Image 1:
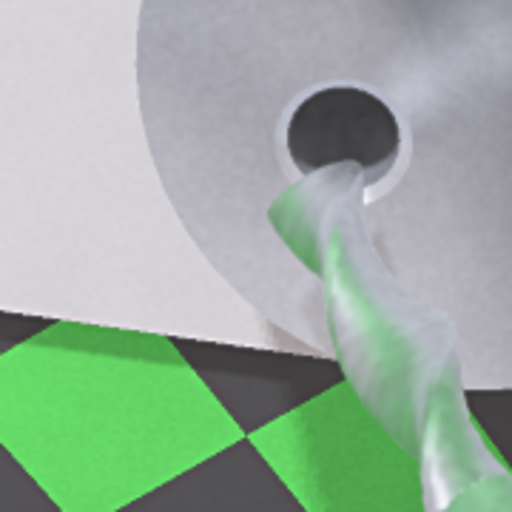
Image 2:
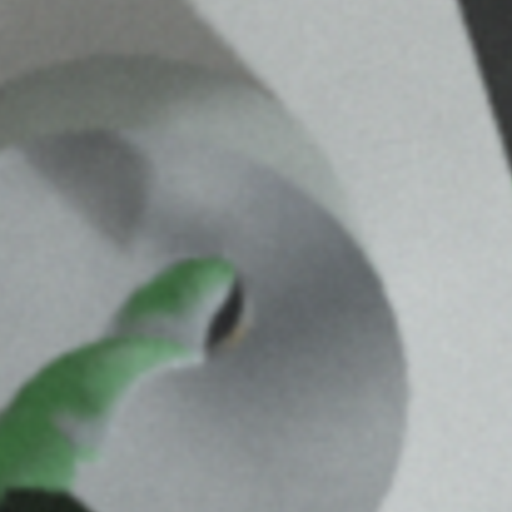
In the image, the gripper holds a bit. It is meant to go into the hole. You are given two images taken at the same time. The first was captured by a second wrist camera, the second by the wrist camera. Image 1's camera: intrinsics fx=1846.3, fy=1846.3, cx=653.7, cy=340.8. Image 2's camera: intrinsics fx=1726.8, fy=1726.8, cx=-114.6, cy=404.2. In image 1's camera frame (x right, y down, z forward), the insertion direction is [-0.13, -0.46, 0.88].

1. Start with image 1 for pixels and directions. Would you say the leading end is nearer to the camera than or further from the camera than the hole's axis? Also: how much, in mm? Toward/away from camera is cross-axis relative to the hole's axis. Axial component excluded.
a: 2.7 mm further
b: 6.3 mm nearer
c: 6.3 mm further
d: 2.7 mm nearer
a
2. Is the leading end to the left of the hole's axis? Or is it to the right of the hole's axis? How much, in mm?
2.1 mm left
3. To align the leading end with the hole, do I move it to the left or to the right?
right
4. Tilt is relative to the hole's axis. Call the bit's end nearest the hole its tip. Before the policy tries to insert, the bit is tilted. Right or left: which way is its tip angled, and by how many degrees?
Left, 18.7 degrees
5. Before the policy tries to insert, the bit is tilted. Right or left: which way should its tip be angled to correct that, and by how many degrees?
Right, 18.7 degrees
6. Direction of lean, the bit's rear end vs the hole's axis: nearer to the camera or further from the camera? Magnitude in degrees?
9.7° further
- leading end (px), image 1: (315, 192)
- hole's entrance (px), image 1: (343, 143)
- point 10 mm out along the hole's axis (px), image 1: (341, 188)
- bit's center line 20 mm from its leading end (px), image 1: (390, 331)
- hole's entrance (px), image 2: (194, 307)
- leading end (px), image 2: (204, 292)
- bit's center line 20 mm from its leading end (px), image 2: (128, 362)
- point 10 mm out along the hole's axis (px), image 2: (197, 343)
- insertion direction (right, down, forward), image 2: [0.14, -0.39, 0.91]
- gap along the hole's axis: 5.0 mm
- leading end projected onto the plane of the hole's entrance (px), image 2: (202, 276)
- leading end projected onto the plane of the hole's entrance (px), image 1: (317, 170)
